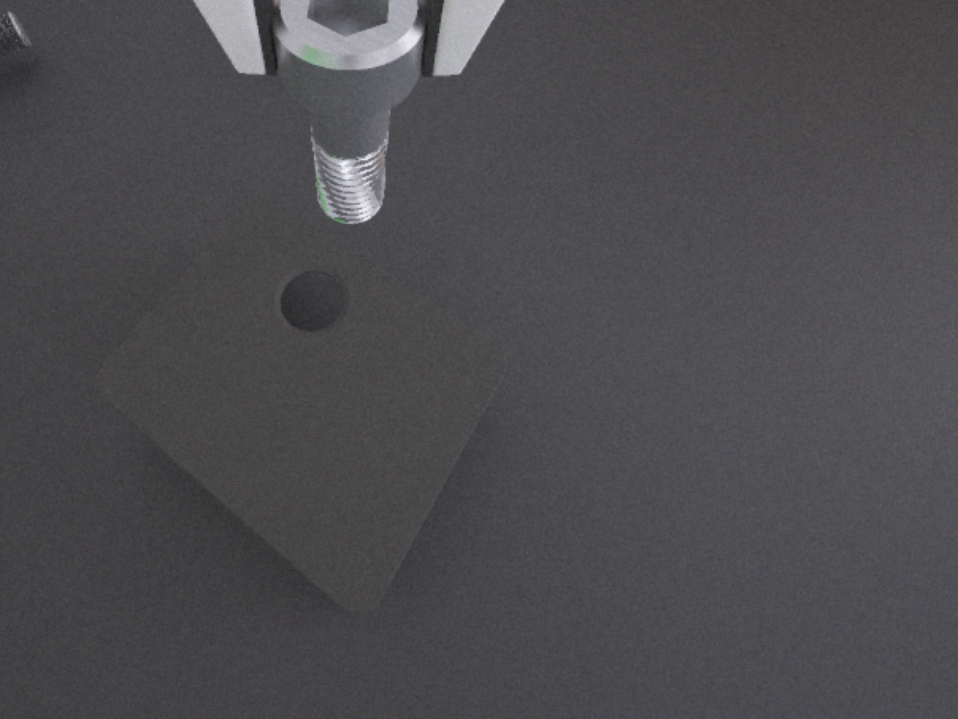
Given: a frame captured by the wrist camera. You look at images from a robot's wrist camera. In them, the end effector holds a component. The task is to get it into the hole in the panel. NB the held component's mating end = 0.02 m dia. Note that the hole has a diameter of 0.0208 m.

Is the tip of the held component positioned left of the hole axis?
no
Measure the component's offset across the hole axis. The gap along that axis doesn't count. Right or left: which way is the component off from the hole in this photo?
It's off to the right.
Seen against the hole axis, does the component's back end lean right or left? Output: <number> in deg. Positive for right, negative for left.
2
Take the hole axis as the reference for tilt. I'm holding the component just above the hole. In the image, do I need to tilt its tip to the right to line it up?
Yes
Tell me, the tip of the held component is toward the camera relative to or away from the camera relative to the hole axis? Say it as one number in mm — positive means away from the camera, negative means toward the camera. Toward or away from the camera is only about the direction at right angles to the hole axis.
16.5
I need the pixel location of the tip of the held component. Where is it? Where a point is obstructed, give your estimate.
[350, 196]
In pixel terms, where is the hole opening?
[311, 299]
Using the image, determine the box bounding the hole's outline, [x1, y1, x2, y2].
[280, 269, 343, 330]
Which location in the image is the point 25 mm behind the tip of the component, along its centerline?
[350, 149]
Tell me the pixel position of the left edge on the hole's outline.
[280, 305]
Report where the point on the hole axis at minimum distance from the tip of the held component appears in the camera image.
[300, 256]
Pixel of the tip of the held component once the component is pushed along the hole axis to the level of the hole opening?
[354, 245]
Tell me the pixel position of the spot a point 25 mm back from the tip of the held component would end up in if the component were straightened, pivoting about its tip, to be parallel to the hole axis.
[346, 149]
